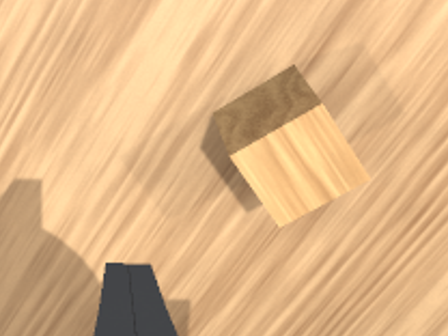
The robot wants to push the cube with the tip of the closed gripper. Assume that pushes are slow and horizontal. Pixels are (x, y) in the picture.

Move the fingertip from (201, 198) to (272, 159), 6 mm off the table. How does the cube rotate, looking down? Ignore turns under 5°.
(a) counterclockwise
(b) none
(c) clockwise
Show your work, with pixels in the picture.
In the picture, it goes mostly right.
The center of mass is at (287, 144). Projected to the push's height, it's at (279, 131).
The push's line passes below the center of mass.
Pushing right, below the center of mass, turns it counterclockwise.
Answer: a
